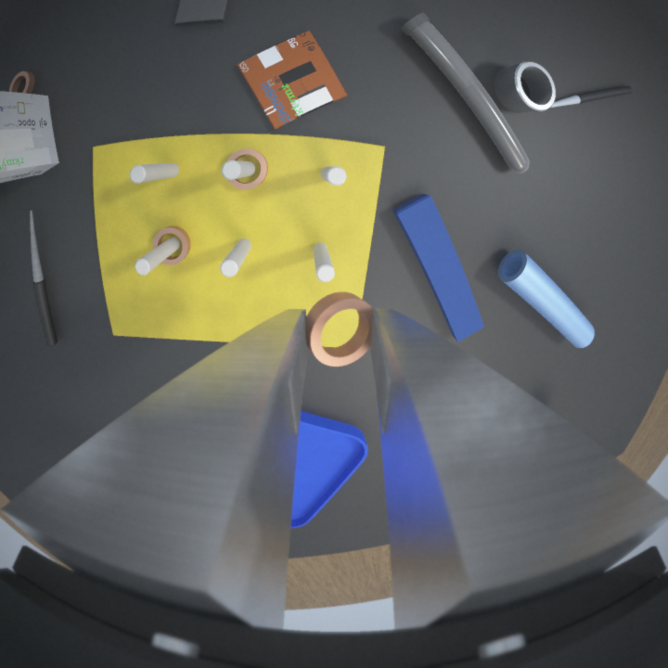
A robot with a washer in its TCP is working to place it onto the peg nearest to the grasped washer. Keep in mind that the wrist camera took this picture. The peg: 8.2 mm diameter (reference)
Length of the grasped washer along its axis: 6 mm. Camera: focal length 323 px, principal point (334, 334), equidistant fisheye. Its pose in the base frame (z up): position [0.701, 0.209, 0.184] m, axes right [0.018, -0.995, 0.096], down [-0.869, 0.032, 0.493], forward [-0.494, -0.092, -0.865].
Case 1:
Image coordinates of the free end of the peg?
(325, 273)
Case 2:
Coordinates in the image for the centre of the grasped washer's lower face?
(336, 325)
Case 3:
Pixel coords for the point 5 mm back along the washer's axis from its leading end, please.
(343, 332)
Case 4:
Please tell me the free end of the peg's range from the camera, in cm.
14.4 cm
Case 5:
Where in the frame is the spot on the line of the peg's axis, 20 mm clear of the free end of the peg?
(329, 290)
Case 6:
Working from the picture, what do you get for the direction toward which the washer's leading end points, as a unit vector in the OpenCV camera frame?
[-0.42, -0.44, 0.79]
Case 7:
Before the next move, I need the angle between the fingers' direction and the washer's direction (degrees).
26
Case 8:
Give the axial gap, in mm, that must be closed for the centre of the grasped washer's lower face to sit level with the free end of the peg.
48.4 mm
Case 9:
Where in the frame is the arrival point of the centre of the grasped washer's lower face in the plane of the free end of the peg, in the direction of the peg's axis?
(325, 273)
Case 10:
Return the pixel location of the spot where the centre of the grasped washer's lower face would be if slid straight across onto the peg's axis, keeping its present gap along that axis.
(336, 325)
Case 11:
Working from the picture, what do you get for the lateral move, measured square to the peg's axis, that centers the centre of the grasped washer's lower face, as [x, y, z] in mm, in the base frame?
[0.0, -0.2, 0.0]
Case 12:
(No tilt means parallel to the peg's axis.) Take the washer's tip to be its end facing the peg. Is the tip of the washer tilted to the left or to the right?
The tip is tilted to the left.
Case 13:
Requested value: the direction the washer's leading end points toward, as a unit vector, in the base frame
[-0.02, 0.33, -0.94]
